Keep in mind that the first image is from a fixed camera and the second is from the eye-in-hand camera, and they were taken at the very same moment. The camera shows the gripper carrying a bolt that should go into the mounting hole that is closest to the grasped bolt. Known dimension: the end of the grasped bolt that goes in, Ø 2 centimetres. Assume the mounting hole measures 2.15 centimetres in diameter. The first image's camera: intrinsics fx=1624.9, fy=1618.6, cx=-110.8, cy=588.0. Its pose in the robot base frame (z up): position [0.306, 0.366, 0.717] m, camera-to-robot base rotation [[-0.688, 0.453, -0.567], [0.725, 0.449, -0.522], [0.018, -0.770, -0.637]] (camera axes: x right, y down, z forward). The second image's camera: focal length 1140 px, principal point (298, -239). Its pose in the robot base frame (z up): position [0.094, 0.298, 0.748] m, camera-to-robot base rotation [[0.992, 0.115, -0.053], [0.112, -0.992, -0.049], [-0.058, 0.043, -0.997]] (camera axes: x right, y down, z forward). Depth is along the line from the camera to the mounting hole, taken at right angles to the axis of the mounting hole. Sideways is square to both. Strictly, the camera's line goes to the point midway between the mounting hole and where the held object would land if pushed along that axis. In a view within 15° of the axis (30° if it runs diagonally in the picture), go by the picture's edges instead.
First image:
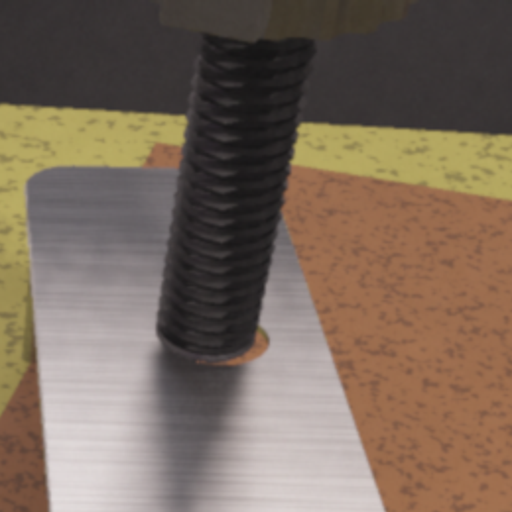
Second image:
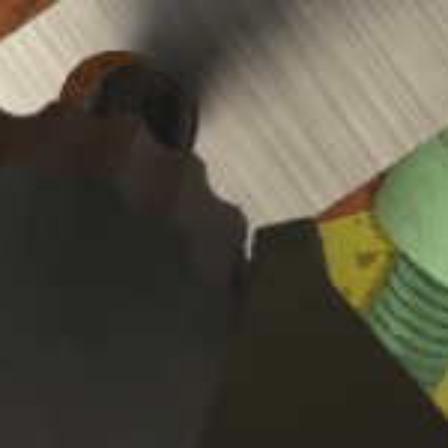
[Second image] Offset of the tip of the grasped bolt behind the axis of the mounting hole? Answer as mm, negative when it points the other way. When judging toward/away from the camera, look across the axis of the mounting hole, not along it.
-3
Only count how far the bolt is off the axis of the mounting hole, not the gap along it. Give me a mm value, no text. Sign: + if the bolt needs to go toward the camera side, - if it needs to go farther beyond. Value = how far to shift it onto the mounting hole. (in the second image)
-3
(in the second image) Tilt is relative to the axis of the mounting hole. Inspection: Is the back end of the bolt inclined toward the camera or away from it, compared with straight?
The back end is inclined 3° toward the camera.
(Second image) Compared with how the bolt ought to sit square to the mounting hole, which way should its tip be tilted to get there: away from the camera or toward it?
Toward it
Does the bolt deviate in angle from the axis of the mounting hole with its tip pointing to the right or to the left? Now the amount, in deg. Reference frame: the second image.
Left, 1°
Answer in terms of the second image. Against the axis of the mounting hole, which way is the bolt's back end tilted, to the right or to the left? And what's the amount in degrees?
Right, 1°
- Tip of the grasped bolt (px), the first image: (204, 335)
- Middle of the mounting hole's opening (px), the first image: (214, 336)
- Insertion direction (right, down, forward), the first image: [-0.02, 0.77, 0.64]
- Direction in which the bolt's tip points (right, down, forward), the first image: [-0.02, 0.73, 0.69]
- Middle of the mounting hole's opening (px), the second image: (117, 110)
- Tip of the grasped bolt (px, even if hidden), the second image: (143, 115)
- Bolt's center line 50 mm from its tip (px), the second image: (88, 237)
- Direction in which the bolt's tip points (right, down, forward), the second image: [0.01, 0.00, 1.00]
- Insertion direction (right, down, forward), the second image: [0.06, -0.04, 1.00]
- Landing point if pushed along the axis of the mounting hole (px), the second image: (146, 110)
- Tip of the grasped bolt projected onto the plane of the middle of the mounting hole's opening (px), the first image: (202, 346)
